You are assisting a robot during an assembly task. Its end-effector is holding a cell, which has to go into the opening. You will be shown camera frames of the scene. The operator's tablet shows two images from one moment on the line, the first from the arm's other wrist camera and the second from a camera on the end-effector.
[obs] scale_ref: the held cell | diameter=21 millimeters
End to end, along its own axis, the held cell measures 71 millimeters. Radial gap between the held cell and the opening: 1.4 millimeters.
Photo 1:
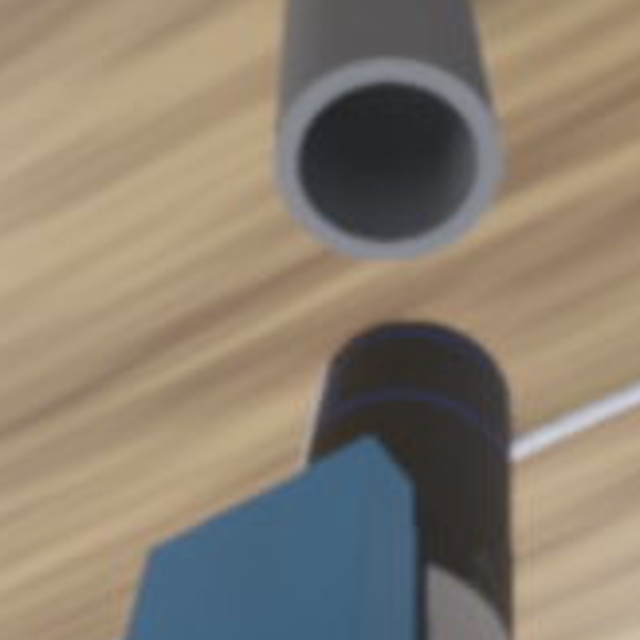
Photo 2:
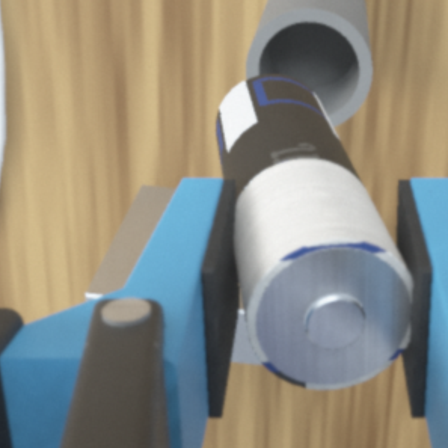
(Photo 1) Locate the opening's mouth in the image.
(387, 164)
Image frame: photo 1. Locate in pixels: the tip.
(413, 406)
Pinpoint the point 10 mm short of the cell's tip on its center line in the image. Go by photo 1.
(408, 453)
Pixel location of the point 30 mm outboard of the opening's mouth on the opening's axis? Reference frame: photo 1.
(396, 288)
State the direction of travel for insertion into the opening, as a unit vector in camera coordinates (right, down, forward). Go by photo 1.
[-0.01, -0.51, 0.86]
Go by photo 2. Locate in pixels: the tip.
(270, 126)
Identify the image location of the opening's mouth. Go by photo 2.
(308, 71)
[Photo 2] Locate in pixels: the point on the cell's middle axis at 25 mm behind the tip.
(287, 176)
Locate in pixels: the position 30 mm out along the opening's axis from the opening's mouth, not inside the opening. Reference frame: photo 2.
(303, 112)
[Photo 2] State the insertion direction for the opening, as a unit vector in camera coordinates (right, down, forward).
[0.03, -0.41, 0.91]
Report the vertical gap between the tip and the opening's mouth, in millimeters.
44.4
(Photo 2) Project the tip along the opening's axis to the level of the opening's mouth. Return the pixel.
(284, 63)
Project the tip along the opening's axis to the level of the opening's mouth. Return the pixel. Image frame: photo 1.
(398, 203)
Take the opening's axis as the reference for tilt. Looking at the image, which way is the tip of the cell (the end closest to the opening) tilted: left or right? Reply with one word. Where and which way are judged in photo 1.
right
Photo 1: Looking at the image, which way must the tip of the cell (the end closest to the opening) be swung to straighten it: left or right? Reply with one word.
left
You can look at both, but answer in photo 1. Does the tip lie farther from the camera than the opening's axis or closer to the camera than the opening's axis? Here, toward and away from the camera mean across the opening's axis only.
Farther
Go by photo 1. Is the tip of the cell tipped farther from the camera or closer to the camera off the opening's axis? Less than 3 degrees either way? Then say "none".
Farther
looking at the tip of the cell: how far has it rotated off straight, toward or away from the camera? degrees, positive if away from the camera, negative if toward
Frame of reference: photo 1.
+9.0°
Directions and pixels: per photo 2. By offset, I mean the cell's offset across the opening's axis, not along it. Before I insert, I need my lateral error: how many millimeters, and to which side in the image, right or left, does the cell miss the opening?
5.9 mm, left
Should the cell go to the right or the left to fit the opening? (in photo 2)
It should go to the right.
